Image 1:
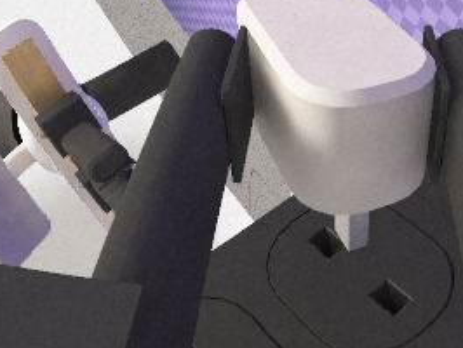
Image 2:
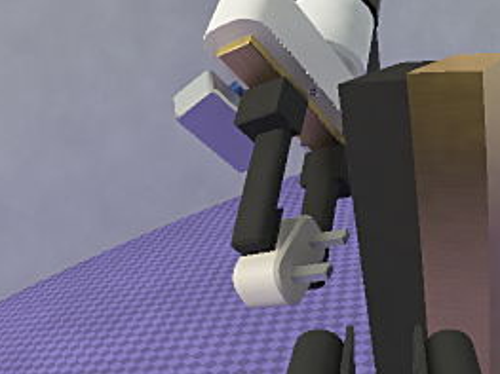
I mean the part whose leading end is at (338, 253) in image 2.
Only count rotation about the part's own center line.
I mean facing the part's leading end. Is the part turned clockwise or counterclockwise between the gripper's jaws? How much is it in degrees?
Clockwise, 24°
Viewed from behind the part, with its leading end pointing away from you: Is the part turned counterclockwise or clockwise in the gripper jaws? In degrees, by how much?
Counterclockwise, 24°
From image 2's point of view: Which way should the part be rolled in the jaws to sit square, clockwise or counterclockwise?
Counterclockwise
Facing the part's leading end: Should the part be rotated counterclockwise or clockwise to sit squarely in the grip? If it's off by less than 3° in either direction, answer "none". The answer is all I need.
Counterclockwise
